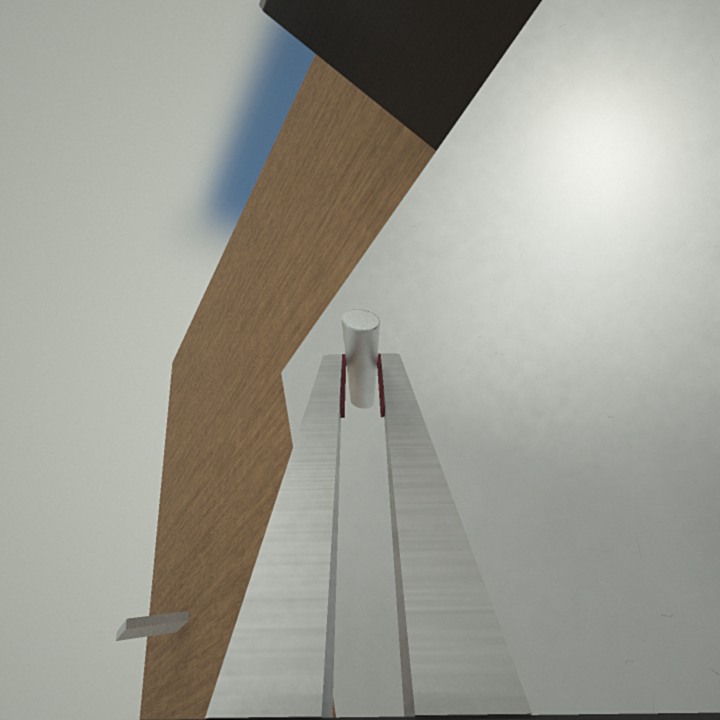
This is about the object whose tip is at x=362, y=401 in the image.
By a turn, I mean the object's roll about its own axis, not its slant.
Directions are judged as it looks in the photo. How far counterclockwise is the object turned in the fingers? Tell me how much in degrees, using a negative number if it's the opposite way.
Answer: -12.8
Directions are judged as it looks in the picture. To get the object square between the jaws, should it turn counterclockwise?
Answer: Yes
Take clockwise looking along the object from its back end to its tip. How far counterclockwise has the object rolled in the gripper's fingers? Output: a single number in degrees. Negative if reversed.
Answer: -12.8
